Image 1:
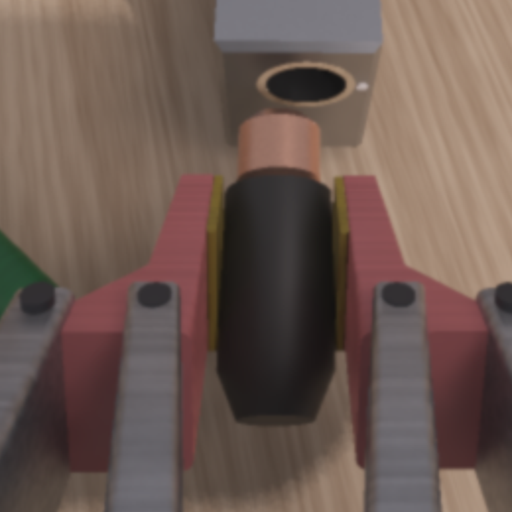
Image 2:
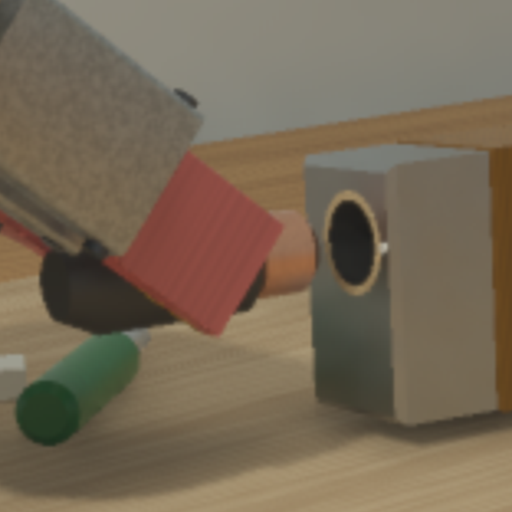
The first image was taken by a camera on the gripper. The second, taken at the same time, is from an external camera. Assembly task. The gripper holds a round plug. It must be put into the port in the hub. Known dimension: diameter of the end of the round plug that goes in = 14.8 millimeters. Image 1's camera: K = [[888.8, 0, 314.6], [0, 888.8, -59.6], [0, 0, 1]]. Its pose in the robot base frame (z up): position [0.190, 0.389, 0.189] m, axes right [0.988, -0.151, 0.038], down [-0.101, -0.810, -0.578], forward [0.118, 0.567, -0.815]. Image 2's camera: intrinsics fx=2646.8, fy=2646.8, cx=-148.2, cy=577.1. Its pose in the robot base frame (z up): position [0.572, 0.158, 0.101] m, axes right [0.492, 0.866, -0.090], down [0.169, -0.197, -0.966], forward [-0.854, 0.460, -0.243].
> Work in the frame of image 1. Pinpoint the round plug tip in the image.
[279, 119]
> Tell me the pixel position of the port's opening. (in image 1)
[306, 85]
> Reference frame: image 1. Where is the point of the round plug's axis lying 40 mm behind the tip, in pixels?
[276, 355]
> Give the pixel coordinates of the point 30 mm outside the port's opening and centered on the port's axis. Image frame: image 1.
[306, 246]
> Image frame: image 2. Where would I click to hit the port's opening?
[351, 243]
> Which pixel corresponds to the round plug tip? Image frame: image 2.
[304, 249]
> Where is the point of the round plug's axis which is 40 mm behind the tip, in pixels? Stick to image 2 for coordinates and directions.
[103, 279]
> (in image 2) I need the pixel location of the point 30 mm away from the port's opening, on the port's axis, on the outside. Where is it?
[202, 265]
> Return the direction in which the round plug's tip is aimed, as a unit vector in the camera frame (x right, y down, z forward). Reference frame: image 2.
[0.93, -0.17, 0.34]
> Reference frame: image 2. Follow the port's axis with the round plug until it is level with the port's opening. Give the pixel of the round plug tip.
[337, 245]
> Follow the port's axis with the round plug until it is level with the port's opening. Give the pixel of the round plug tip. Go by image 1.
[280, 86]
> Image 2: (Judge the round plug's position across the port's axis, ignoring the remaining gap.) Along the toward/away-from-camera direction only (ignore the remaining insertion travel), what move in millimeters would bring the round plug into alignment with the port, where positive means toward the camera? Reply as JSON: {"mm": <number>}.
{"mm": 5}
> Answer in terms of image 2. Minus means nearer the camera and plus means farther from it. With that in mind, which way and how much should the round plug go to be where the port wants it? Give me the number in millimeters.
-5 mm
